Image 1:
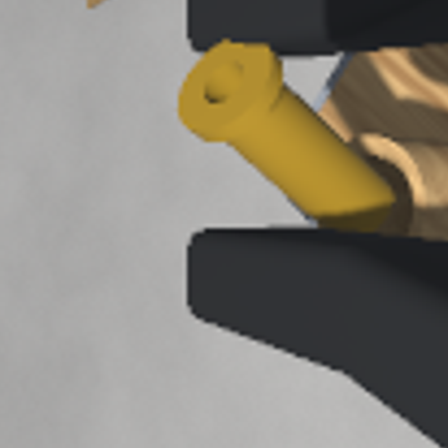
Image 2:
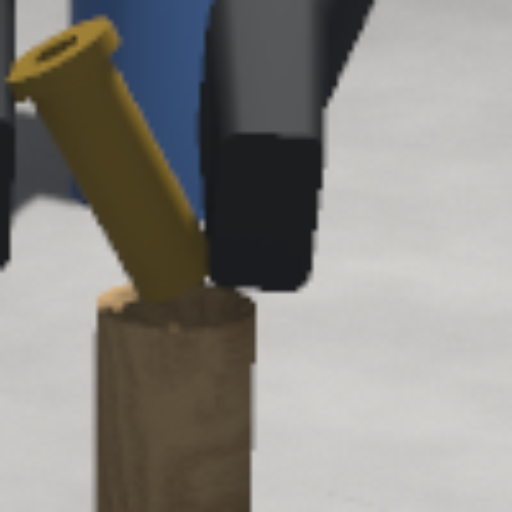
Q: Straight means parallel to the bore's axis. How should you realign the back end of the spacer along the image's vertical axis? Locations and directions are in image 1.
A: Tilt it down
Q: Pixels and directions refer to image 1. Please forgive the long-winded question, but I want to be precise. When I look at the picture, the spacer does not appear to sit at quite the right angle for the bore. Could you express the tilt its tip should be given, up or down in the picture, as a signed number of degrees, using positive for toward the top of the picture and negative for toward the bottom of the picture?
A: +29°
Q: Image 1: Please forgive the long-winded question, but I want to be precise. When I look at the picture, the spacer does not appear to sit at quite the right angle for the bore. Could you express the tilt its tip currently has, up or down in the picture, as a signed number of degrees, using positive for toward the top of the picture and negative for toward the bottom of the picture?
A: -29°
